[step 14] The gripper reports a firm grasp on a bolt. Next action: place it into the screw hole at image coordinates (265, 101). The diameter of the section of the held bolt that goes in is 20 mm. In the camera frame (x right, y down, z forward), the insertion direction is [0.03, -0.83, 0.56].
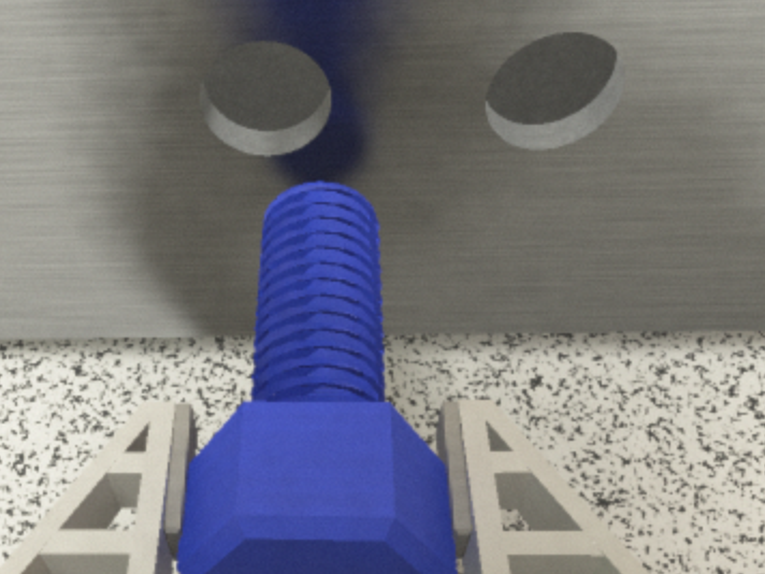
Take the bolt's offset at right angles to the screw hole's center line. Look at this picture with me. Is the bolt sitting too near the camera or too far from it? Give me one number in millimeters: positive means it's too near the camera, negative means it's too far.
-17.2 mm
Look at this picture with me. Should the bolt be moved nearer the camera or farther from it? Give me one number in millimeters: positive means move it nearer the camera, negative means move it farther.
+17.2 mm
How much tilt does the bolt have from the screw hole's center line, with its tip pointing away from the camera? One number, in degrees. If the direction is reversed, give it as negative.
0
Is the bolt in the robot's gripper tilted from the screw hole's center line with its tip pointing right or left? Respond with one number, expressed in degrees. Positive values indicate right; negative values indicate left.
+1
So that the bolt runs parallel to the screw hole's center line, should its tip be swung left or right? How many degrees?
left, 1°
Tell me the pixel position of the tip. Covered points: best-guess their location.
x=320, y=224
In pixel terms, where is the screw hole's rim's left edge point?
x=199, y=101
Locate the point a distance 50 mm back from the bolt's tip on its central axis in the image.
x=316, y=482
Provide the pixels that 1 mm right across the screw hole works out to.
6.3
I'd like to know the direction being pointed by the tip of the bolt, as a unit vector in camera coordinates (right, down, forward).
[0.04, -0.83, 0.56]
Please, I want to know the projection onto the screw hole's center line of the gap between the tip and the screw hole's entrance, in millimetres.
9.3 mm
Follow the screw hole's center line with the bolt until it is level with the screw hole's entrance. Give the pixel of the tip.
x=319, y=187
